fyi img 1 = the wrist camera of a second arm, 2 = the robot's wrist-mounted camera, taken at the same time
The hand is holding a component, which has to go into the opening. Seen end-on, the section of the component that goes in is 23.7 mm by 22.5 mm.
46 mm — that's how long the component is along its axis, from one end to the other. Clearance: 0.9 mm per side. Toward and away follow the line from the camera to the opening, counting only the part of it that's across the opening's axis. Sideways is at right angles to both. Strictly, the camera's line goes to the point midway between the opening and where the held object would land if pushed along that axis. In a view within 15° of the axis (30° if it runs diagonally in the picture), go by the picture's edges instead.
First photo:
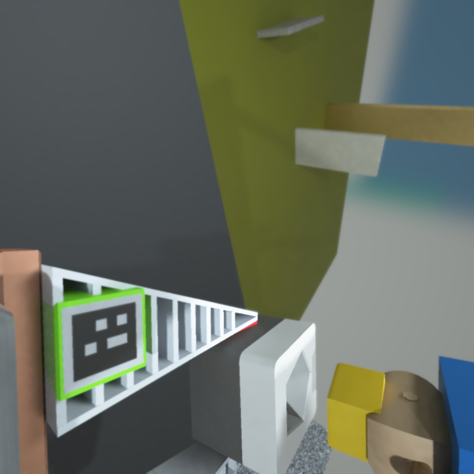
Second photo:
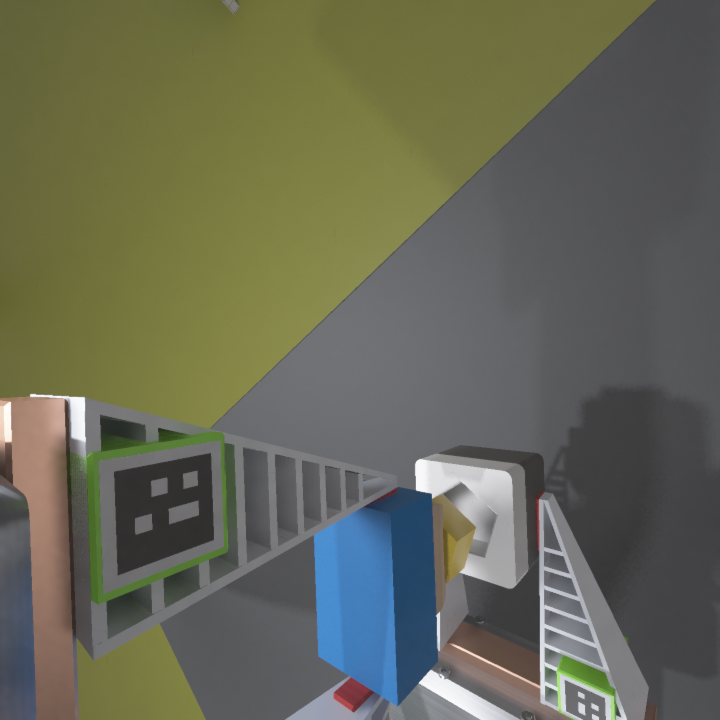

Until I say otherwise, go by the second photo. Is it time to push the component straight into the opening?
Yes. It's lined up and straight, so guide it straight in.
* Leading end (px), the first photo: [334, 402]
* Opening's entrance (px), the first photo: [299, 391]
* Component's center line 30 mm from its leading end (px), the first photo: [453, 439]
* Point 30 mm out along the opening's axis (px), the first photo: [400, 423]
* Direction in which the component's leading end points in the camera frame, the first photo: [-0.84, 0.00, 0.54]
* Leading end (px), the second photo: [444, 530]
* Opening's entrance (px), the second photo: [461, 519]
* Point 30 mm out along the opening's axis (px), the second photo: [414, 549]
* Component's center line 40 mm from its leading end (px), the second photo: [368, 580]
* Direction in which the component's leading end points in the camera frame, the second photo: [0.65, -0.02, 0.76]
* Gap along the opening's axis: 12.0 mm
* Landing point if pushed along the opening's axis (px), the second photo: [461, 519]
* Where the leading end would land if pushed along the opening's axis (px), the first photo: [299, 391]
